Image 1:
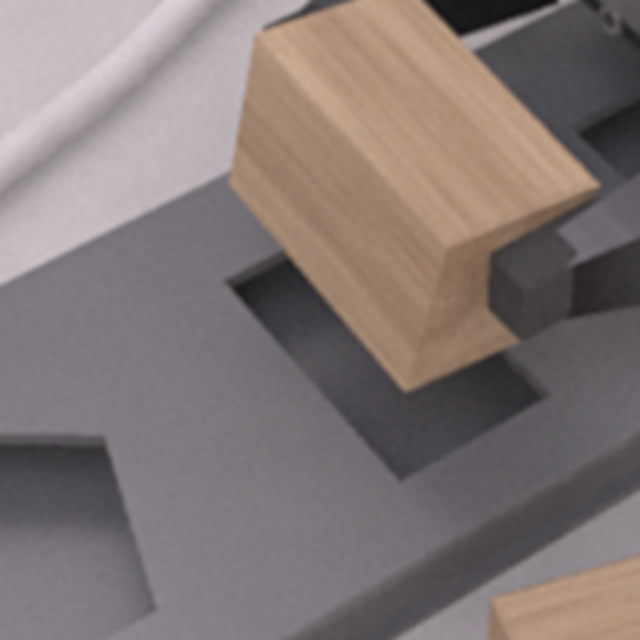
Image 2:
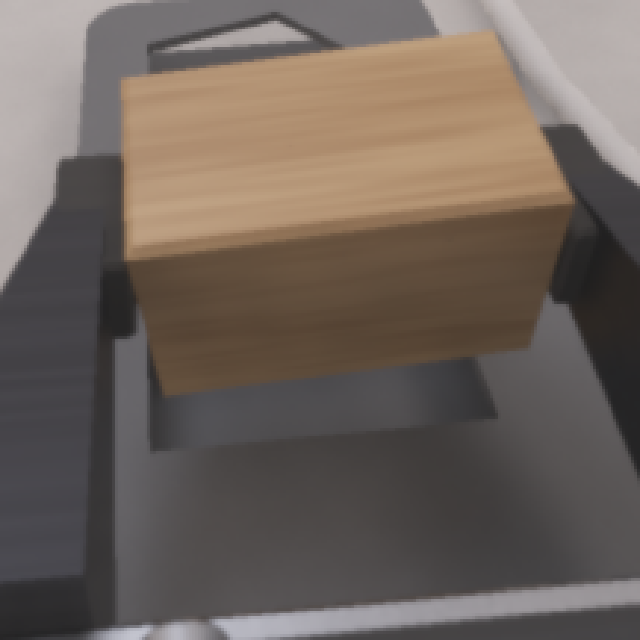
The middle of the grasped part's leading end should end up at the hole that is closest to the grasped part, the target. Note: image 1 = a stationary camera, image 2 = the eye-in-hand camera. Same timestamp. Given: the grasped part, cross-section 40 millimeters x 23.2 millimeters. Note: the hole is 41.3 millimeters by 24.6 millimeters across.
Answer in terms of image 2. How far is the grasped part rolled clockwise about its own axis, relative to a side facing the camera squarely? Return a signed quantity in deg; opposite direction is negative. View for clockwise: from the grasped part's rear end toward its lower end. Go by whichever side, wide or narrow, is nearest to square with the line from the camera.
-10
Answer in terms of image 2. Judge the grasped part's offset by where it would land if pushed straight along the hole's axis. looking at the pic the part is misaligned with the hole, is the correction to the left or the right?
to the left
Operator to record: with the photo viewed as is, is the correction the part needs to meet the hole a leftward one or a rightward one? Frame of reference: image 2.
Leftward
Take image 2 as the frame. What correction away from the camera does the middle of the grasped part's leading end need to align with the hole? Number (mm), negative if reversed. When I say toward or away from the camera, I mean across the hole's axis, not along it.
0.9
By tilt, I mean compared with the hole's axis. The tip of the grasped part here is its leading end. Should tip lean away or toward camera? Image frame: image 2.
toward
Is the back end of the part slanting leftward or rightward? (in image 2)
It slants leftward.
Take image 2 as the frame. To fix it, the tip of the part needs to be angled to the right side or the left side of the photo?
It needs to be angled to the left side.
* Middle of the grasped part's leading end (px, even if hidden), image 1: x=385, y=258
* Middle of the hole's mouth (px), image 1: x=383, y=336
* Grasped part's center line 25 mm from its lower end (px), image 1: x=422, y=118
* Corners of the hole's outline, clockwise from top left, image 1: x=222, y=280, x=369, y=204, x=551, y=394, x=399, y=482
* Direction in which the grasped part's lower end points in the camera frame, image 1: [-0.17, 0.64, 0.75]
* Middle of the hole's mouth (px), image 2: x=308, y=349
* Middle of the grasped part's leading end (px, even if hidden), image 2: x=327, y=285
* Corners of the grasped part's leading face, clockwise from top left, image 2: x=162, y=232, x=462, y=193, x=518, y=346, x=172, y=392
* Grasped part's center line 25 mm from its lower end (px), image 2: x=326, y=146
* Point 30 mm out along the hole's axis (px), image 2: x=314, y=172
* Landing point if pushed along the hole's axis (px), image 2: x=324, y=356
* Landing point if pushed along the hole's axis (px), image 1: x=384, y=324
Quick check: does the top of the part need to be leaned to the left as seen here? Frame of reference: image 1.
Yes.
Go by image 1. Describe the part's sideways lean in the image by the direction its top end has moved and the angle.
Right, 9°
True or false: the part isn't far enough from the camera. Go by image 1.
False
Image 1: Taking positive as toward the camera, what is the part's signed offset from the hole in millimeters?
-2.2 mm
